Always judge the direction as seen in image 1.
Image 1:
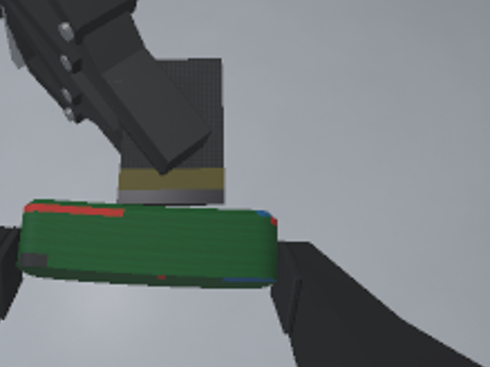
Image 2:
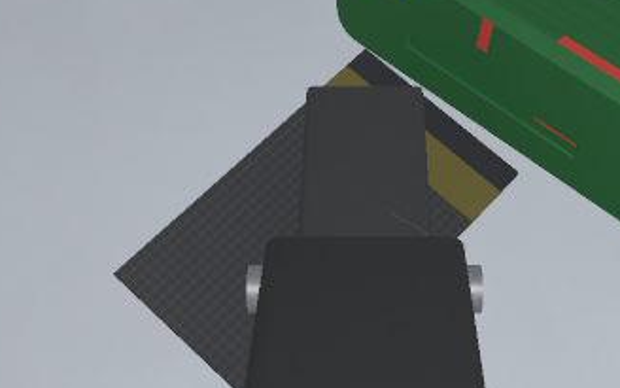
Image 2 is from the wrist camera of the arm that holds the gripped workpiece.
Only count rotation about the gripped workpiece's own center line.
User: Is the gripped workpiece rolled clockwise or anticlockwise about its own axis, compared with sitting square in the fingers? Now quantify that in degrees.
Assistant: Anticlockwise, 14°

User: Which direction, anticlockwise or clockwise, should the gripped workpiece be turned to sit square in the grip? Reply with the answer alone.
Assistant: Clockwise
